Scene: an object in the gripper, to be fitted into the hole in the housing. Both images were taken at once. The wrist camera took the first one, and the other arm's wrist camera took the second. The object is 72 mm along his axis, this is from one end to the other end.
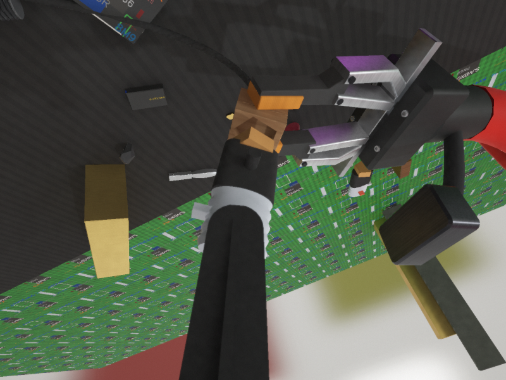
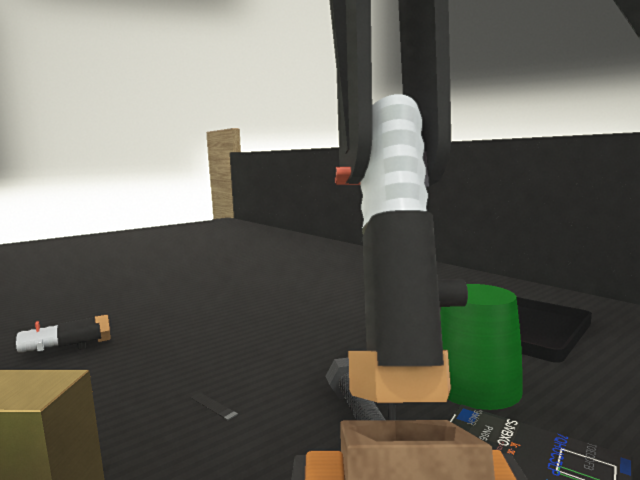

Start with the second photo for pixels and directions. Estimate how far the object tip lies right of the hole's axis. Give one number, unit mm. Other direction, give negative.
0.0
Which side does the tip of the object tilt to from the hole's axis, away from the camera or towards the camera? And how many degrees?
0°
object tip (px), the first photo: [252, 144]
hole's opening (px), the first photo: [254, 136]
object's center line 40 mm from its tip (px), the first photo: [242, 196]
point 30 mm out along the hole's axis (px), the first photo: [247, 171]
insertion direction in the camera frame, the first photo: [0.13, -0.75, 0.65]
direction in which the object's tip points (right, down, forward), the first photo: [0.13, -0.75, 0.64]
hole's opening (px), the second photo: [405, 430]
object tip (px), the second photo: [403, 396]
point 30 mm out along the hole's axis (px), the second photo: [398, 303]
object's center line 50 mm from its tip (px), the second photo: [392, 199]
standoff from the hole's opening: 7.6 mm
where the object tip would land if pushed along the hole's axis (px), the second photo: [405, 430]
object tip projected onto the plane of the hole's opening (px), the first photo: [254, 136]
